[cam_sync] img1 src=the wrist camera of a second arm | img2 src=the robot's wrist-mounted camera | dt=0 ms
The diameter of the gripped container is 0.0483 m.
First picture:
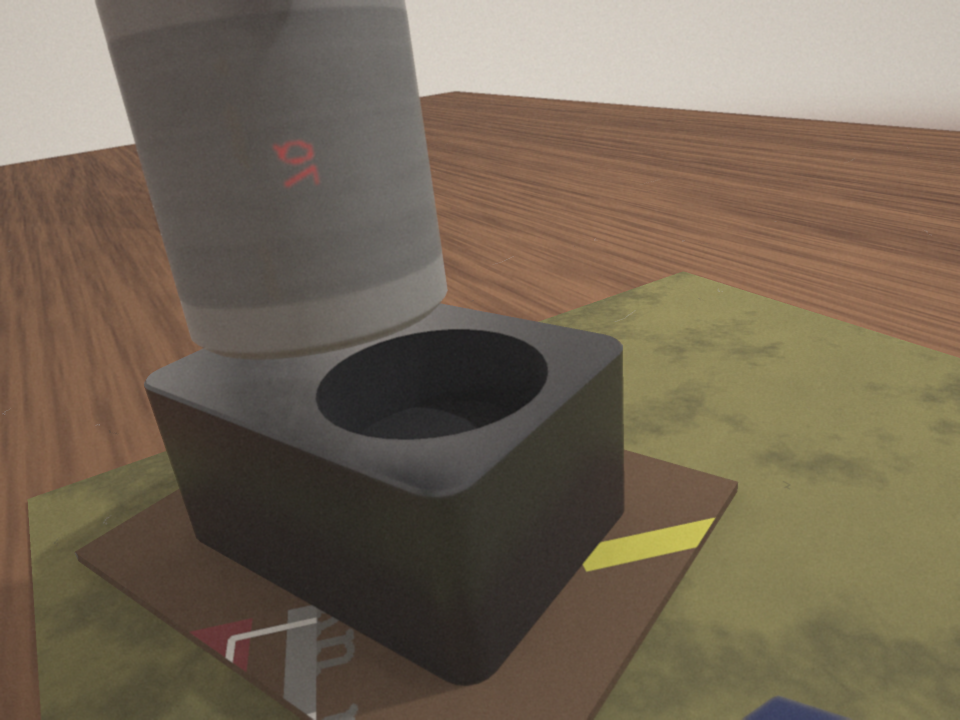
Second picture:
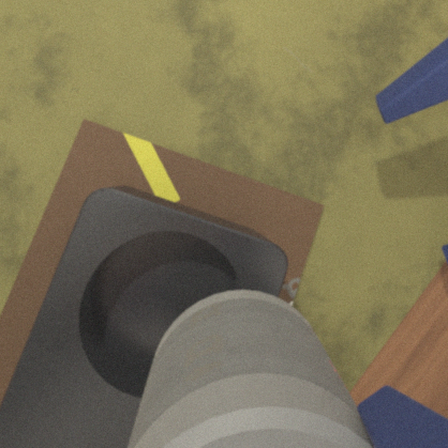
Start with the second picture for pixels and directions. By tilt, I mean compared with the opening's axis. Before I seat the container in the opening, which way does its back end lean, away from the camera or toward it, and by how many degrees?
Away from the camera, by 2 degrees.

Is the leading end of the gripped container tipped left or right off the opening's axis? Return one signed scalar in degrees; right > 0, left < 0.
+5

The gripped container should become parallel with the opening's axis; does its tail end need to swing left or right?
Right

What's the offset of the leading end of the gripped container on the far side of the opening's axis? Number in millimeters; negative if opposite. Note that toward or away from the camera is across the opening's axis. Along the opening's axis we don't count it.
+14.2

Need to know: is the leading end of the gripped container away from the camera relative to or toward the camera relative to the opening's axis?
Away
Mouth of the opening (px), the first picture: (432, 376)
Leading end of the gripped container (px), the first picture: (324, 316)
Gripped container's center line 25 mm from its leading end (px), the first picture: (296, 183)
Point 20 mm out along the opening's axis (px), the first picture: (420, 294)
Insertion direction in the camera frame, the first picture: [0.10, 0.89, 0.44]
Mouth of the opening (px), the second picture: (164, 313)
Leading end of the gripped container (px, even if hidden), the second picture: (239, 375)
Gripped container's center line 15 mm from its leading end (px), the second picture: (242, 405)
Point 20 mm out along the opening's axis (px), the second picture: (162, 334)
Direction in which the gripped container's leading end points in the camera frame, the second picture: [-0.10, 0.06, 0.99]
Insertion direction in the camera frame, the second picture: [-0.18, 0.11, 0.98]
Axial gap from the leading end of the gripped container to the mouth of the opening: 23.8 mm
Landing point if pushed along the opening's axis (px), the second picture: (229, 345)
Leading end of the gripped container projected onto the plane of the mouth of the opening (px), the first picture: (346, 422)
